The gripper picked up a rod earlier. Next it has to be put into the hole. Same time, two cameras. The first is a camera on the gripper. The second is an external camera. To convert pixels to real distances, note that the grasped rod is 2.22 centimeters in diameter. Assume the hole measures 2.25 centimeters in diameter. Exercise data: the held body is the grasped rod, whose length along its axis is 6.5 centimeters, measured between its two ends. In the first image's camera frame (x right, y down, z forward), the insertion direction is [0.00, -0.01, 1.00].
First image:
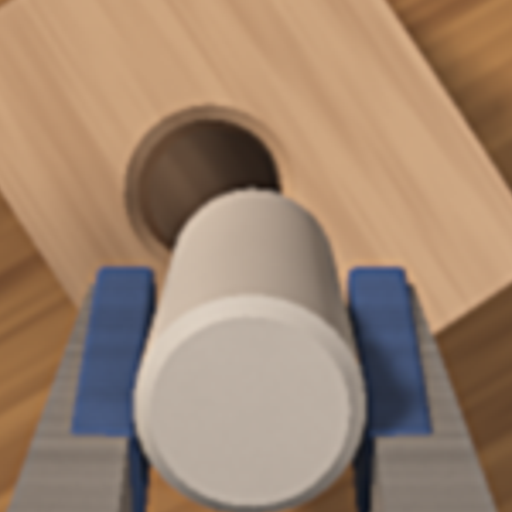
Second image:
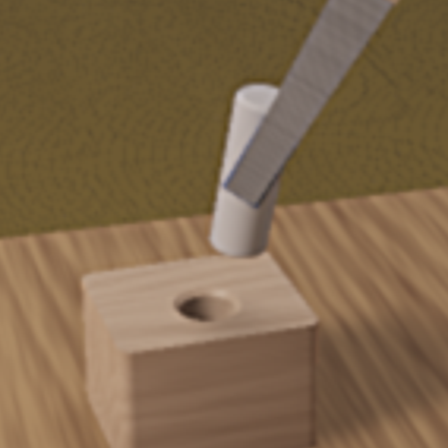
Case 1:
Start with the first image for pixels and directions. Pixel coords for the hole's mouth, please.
(209, 190)
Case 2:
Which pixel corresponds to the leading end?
(253, 267)
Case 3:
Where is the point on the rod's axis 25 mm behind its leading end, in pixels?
(252, 311)
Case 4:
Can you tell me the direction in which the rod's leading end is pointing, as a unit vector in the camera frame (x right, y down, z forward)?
[0.01, -0.19, 0.98]
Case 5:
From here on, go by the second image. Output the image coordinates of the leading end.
(238, 246)
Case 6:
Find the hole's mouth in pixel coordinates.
(206, 304)
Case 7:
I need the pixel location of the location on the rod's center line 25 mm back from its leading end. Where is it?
(248, 190)
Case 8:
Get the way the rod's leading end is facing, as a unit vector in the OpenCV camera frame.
[-0.12, 0.91, 0.39]
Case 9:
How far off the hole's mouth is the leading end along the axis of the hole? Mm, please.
23.6 mm
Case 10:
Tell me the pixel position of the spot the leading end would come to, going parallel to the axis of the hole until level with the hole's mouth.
(238, 300)
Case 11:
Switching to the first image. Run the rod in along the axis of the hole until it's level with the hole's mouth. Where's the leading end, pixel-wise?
(253, 263)
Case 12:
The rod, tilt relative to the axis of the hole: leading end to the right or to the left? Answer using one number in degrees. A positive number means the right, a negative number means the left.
0.5
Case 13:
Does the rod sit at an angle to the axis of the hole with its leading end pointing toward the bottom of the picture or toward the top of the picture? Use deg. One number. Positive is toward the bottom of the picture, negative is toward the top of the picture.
-10.5
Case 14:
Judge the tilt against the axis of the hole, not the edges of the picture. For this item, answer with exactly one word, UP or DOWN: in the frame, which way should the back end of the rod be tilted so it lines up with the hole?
UP
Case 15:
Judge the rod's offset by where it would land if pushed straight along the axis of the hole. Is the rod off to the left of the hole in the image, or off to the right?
It's off to the right.
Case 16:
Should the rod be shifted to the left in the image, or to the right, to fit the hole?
It should be shifted to the left.
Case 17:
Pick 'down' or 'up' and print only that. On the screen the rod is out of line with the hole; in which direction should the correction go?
up
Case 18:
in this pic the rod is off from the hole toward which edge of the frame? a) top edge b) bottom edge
b
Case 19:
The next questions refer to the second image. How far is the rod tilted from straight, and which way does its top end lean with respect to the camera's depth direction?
3.3 degrees, top end toward the camera
